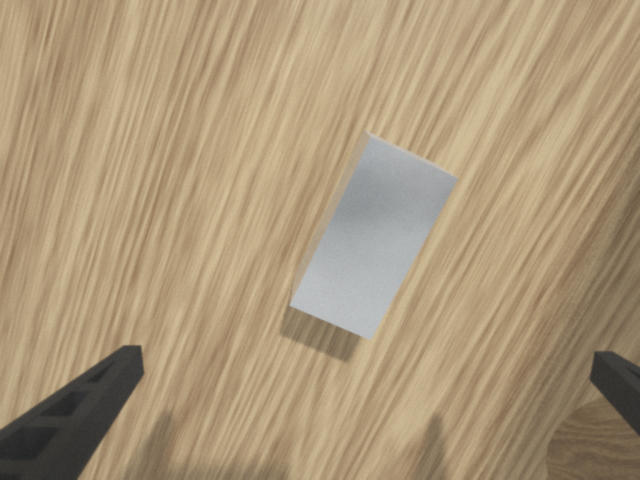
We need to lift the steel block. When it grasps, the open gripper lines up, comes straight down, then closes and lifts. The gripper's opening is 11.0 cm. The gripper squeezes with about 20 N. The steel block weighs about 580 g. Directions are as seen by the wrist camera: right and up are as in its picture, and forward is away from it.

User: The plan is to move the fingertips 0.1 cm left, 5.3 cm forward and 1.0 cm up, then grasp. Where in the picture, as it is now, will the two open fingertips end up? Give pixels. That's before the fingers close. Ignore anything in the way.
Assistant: (193, 294) and (506, 297)

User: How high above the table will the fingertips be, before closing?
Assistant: 4.0 cm

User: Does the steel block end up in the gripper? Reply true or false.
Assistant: false
